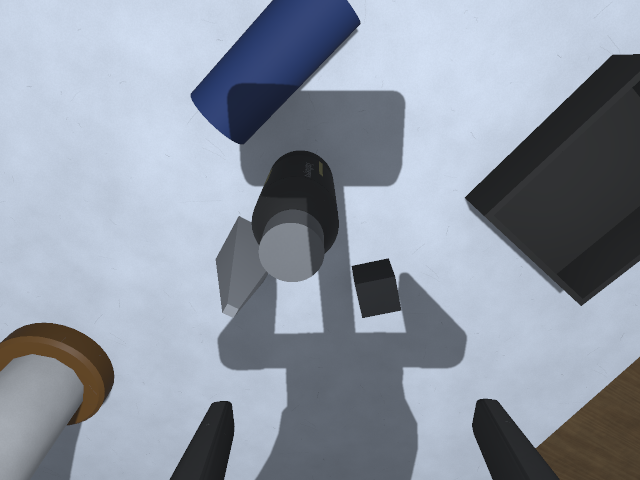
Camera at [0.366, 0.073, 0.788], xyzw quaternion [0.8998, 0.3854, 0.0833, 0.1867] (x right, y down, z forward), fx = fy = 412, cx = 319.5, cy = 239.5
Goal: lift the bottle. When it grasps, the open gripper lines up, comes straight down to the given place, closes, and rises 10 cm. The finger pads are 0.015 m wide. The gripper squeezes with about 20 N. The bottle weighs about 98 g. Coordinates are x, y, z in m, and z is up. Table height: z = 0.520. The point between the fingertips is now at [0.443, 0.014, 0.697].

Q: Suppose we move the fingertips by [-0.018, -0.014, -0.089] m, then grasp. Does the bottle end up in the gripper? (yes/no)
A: no
